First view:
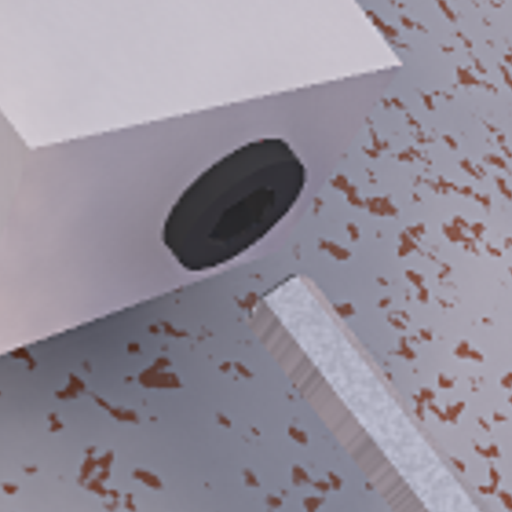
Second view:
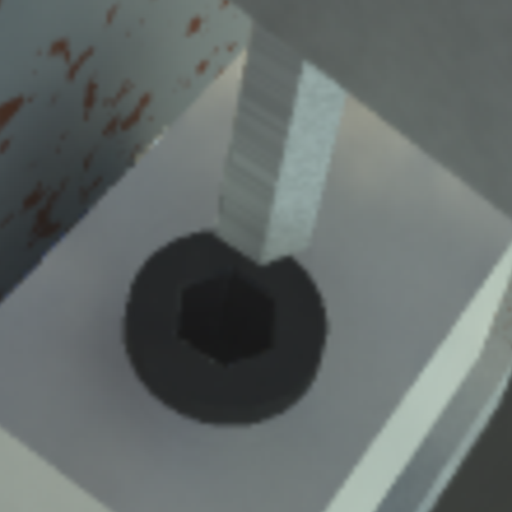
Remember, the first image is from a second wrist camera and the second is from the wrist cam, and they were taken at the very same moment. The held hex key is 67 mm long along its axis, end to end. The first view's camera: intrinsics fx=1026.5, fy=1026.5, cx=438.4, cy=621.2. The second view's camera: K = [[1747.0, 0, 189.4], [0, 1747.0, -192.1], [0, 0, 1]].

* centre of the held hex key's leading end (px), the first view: [275, 296]
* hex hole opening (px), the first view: [243, 217]
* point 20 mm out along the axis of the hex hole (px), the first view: [375, 390]
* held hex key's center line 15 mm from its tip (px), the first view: [377, 426]
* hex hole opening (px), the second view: [227, 315]
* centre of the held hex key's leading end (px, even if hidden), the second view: [262, 223]
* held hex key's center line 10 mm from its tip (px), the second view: [281, 134]
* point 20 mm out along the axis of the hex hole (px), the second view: [264, 141]
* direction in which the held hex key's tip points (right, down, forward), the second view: [-0.10, 0.74, 0.66]
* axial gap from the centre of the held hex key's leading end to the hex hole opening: 0.80 cm
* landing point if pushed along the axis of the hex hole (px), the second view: [248, 288]
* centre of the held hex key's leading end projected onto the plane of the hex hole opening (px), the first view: [221, 225]
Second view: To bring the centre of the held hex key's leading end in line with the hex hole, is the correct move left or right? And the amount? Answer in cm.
0.11 cm left
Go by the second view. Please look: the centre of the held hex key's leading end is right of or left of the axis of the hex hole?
right
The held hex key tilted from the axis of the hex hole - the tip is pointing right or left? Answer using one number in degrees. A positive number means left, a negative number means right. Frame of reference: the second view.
0
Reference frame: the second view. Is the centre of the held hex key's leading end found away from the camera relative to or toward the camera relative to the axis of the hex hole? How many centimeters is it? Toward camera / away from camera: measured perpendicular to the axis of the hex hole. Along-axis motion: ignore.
0.26 cm away
